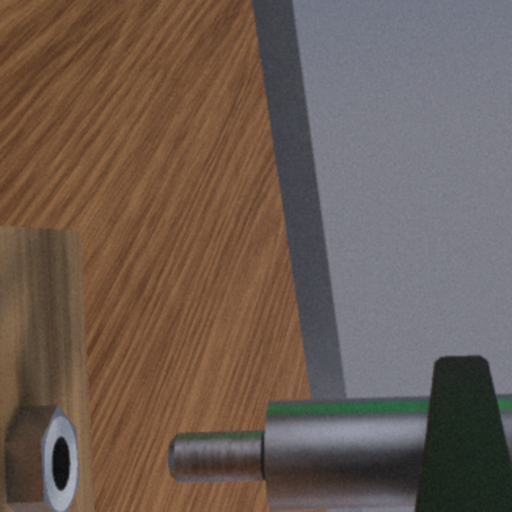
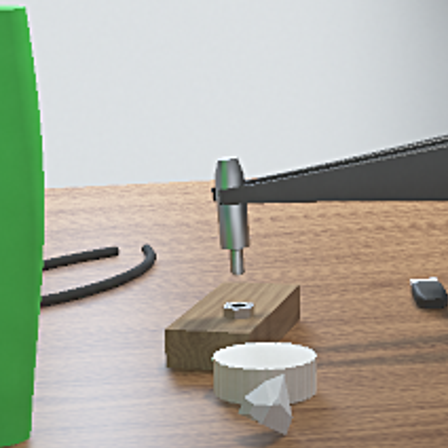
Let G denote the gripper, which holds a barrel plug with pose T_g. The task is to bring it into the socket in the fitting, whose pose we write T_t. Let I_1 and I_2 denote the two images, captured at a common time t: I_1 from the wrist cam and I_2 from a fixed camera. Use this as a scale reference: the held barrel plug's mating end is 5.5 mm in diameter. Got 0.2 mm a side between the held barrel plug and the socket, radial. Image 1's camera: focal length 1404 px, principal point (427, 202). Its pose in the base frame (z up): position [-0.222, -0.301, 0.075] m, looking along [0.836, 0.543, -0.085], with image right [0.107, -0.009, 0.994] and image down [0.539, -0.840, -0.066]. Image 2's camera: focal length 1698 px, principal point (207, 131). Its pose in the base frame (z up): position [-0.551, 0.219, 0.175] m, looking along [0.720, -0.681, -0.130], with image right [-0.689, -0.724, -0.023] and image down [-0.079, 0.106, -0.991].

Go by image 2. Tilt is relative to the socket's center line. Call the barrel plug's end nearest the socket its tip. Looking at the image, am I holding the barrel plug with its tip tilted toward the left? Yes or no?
No
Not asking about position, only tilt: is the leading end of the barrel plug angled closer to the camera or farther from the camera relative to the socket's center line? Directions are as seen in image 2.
Closer
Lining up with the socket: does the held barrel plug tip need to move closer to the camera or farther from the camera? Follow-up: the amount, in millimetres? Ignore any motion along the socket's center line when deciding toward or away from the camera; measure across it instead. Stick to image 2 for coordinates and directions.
0.0 mm
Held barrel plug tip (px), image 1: (171, 458)
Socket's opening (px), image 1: (60, 463)
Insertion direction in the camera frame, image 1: [-0.99, 0.07, 0.09]
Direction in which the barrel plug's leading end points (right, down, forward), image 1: [-1.00, 0.03, 0.01]
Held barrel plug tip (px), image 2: (238, 274)
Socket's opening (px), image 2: (238, 305)
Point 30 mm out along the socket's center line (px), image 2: (237, 230)
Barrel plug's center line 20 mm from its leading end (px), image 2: (233, 224)
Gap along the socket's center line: 12.5 mm
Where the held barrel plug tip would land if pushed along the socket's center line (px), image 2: (238, 305)
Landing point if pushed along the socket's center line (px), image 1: (60, 463)
